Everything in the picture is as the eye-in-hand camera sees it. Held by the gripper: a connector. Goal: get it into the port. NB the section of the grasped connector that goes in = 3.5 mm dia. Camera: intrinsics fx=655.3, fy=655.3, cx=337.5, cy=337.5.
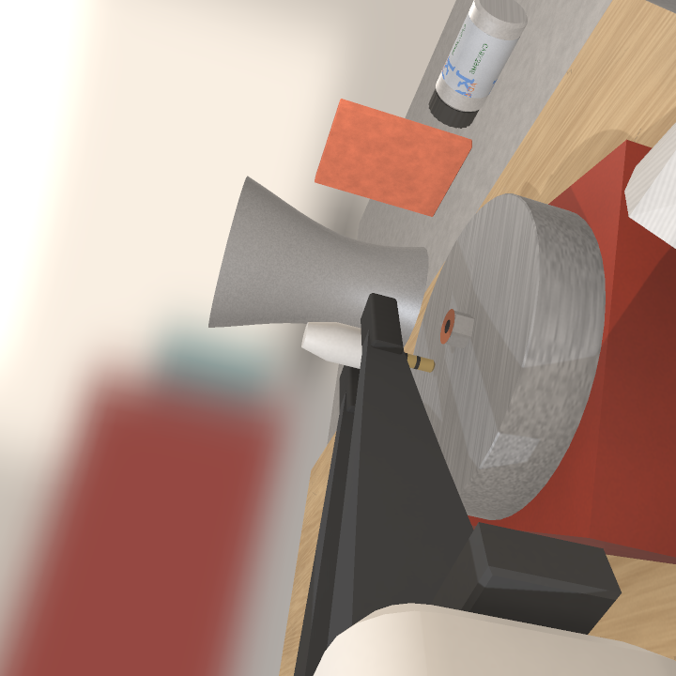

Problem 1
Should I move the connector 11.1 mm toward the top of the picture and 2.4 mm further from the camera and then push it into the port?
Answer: Yes. It's already straight, so go ahead.
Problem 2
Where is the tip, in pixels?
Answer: (433, 366)
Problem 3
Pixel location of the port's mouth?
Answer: (447, 326)
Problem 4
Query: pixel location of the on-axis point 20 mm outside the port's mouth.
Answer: (375, 307)
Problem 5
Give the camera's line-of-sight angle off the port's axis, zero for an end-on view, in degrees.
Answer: 72
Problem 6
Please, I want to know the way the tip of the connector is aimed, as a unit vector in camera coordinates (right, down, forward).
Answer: [0.96, 0.24, 0.14]
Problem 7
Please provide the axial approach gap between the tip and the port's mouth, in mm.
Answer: 1.7
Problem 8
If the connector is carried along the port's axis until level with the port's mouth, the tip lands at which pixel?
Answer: (439, 368)
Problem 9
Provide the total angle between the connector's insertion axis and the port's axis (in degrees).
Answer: 1
